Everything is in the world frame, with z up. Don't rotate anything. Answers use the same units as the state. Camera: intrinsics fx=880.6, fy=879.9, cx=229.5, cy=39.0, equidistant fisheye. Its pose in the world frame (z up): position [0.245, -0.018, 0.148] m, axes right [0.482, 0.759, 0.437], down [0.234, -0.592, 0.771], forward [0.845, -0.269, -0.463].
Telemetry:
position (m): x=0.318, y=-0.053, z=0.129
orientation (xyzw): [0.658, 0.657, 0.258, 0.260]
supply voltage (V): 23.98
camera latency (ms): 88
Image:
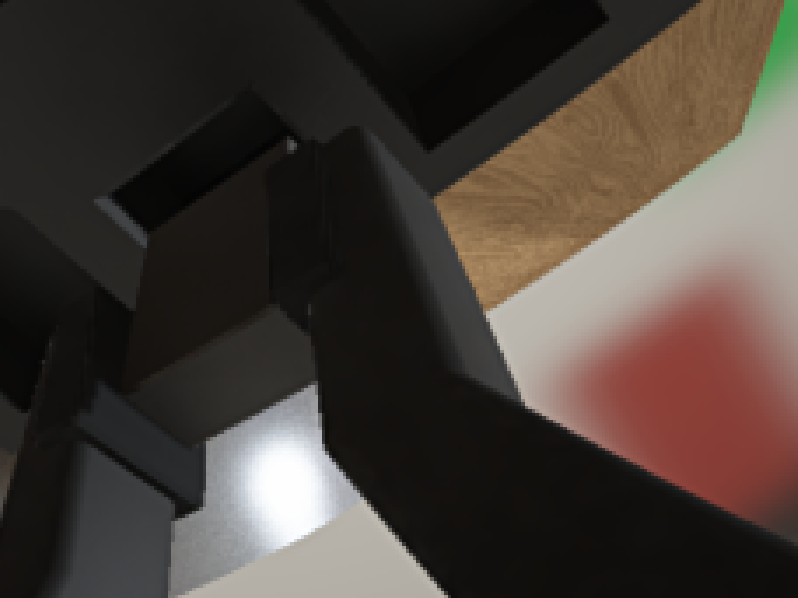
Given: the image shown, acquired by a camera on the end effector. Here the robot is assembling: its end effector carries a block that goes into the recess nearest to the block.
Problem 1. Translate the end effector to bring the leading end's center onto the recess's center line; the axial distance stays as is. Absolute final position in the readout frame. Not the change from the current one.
x=0.317, y=-0.057, z=0.128
